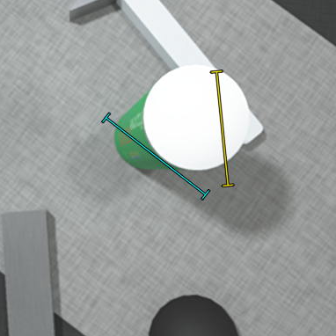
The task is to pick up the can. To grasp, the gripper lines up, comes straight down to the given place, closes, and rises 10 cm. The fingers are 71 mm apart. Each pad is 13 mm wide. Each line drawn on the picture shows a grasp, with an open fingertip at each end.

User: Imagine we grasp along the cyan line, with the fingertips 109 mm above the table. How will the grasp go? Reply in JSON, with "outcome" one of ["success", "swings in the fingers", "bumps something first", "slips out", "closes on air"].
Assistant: {"outcome": "slips out"}
